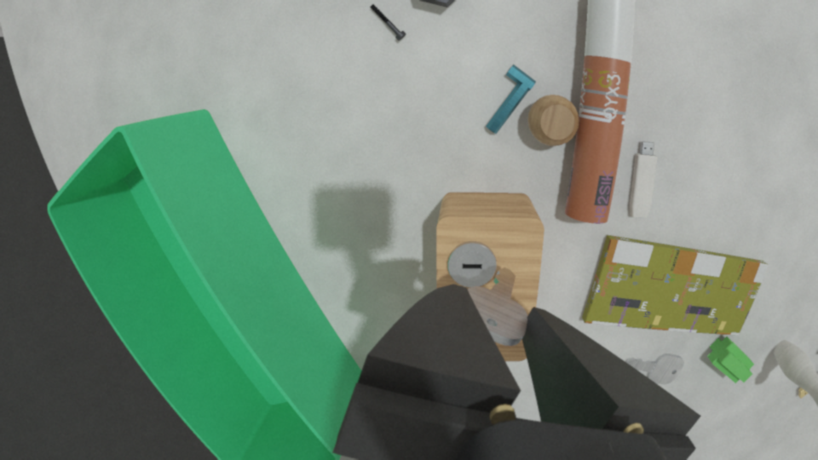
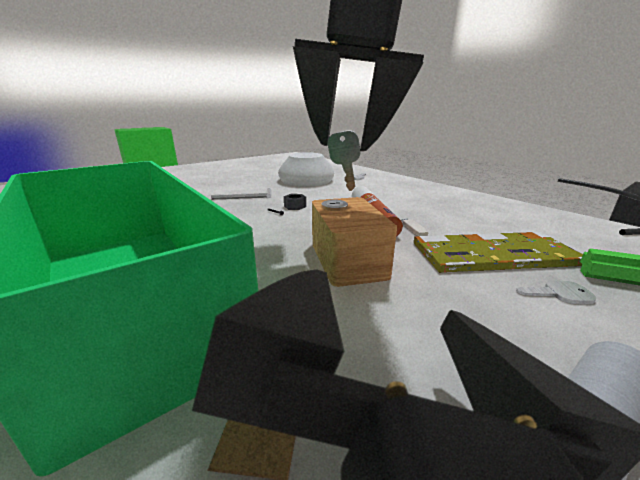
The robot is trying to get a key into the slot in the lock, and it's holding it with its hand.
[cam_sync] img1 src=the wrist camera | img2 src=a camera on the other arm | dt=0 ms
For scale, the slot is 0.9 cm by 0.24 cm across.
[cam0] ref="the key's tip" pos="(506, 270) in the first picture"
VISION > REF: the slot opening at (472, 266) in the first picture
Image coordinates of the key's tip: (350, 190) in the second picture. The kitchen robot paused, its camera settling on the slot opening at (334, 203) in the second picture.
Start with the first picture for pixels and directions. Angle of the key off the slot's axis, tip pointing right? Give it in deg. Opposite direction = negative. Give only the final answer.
11.7

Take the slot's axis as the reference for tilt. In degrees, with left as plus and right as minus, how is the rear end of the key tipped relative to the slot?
+11.7°

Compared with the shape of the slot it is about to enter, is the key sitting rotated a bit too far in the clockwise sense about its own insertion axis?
Yes

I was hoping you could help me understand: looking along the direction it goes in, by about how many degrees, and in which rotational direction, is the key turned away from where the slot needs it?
20.1° clockwise

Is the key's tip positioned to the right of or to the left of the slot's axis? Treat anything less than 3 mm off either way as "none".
Right

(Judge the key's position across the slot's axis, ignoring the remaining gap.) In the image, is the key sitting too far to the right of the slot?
Yes
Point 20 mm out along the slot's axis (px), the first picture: (472, 287)
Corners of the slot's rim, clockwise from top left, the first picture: (462, 263), (482, 264), (481, 268), (462, 268)
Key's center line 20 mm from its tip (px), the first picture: (499, 292)
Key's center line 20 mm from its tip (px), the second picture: (347, 167)
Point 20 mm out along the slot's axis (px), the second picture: (335, 179)
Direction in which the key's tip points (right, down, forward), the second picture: [0.20, 0.87, 0.46]
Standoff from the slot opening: 9.5 mm
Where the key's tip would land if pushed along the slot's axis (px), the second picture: (350, 201)
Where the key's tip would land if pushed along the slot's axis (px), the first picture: (504, 261)
